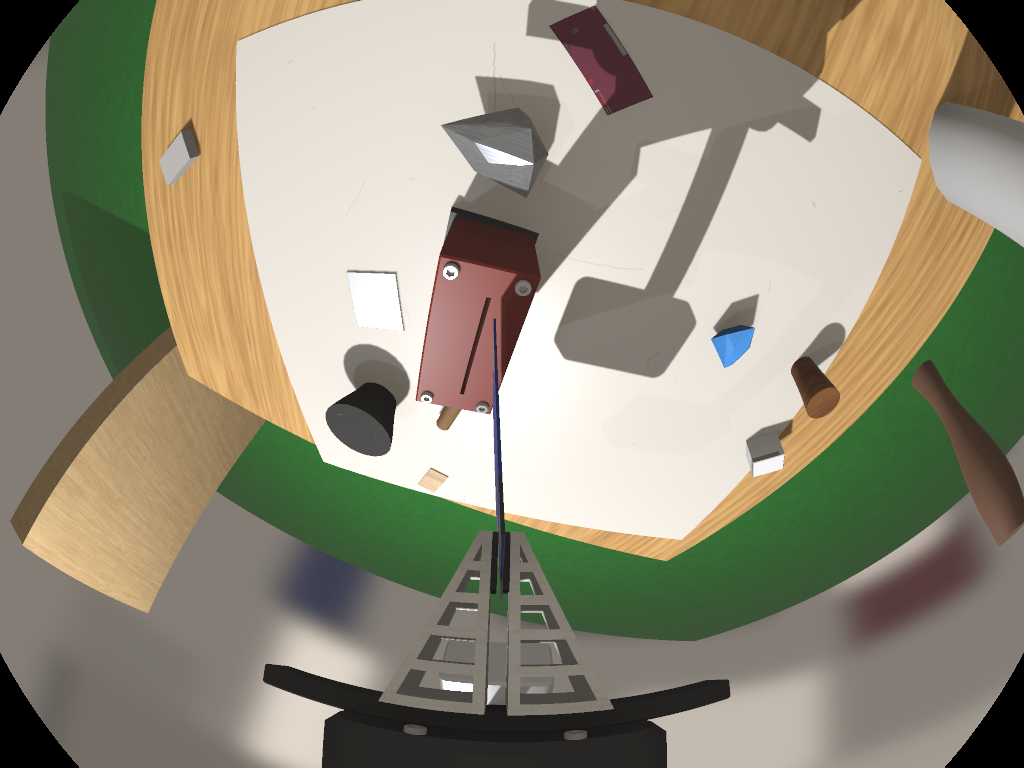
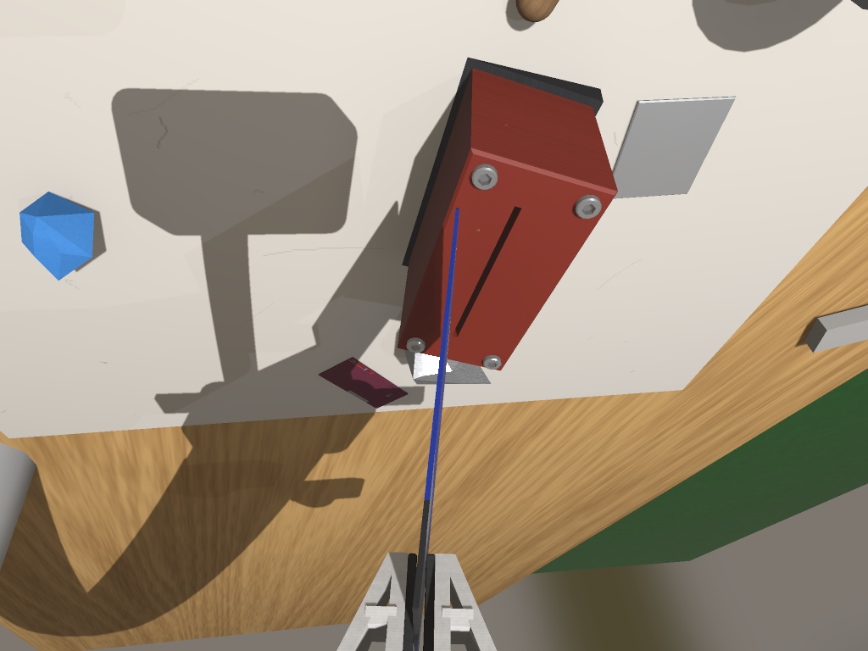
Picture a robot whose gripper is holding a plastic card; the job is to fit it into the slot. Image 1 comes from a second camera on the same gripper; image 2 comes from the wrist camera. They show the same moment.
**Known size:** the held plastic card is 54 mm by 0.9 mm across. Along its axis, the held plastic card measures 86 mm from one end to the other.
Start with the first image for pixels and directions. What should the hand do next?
Swing the plastic card's tail end 3° to the far side, pivoting on its leading end. Turn it 14° clockwise, as seen from its tail end. Shift the plastic card 9 mm left and 5 mm to the near side. Then guide it straight in.
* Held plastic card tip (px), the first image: x=494, y=372
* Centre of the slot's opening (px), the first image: x=473, y=351
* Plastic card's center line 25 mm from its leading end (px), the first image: x=495, y=415
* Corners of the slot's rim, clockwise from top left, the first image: x=486, y=297, x=491, y=299, x=464, y=394, x=460, y=393
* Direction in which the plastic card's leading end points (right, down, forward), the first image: [-0.06, -0.66, 0.75]
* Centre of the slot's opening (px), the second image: x=482, y=280
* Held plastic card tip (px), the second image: x=451, y=284
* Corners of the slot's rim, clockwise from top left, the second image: x=514, y=207, x=521, y=209, x=457, y=336, x=452, y=335
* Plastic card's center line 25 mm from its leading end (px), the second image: x=444, y=357
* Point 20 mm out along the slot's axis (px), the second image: x=482, y=331
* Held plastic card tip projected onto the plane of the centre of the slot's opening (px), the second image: x=452, y=265
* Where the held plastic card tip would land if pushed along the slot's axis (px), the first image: x=494, y=360
